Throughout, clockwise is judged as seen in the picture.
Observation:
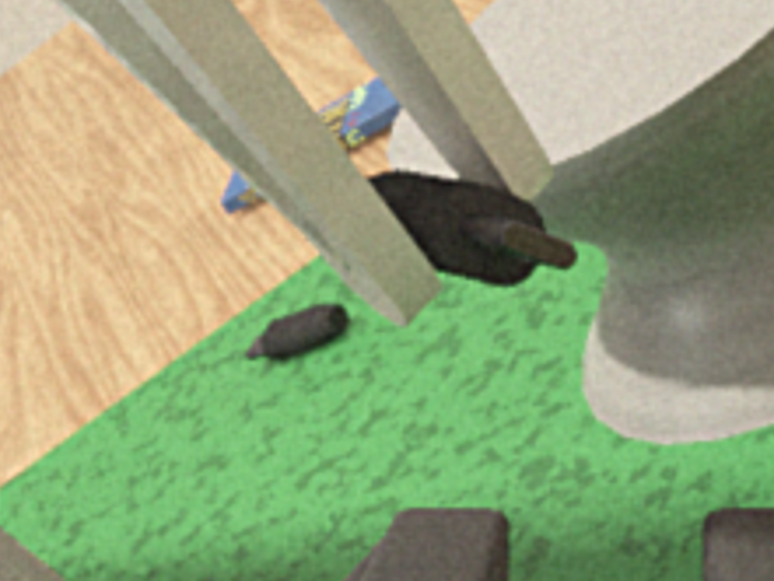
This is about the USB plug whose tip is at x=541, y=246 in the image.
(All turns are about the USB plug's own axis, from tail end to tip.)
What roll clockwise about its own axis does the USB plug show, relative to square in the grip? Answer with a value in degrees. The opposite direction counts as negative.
-28
